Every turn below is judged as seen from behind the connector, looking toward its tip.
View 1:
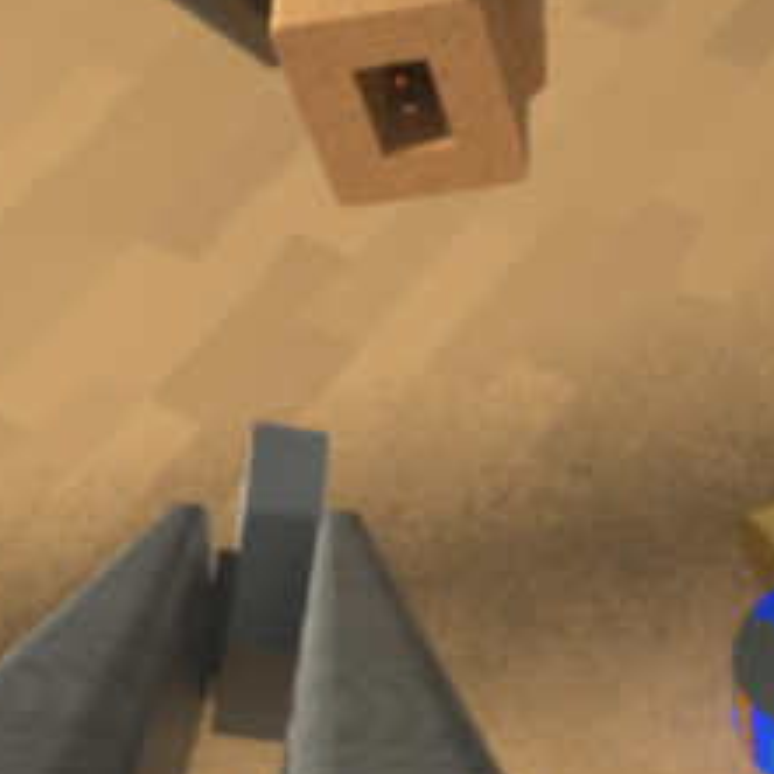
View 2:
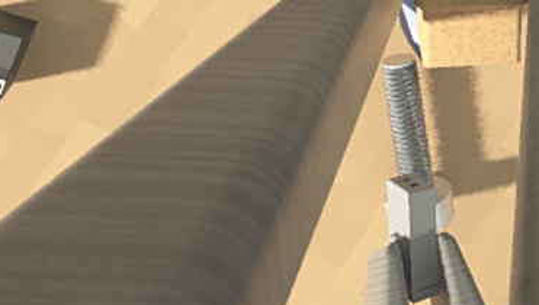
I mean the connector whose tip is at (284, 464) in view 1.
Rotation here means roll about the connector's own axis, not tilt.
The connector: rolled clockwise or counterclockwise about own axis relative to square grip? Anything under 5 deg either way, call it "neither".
clockwise

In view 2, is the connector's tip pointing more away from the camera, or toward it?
toward
